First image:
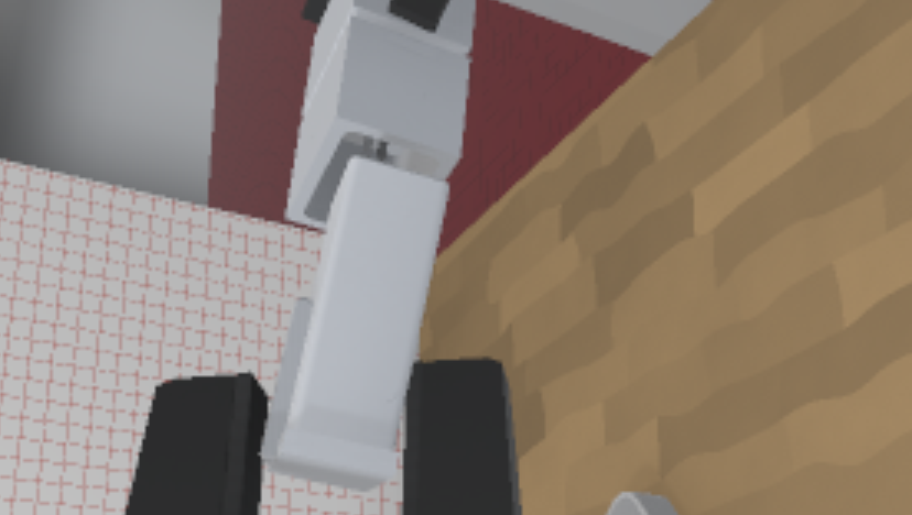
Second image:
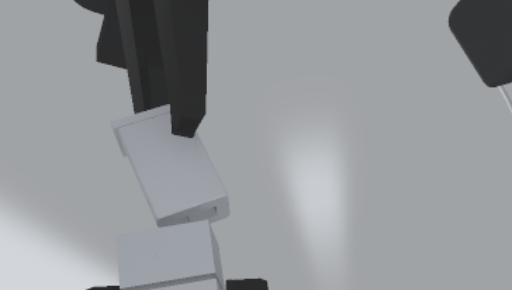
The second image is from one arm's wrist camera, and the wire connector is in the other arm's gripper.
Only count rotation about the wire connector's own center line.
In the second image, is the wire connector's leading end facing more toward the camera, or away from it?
Toward
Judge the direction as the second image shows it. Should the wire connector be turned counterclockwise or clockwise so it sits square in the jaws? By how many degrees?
Clockwise, 22°
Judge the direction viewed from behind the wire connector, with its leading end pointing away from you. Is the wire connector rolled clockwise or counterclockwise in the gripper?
Clockwise
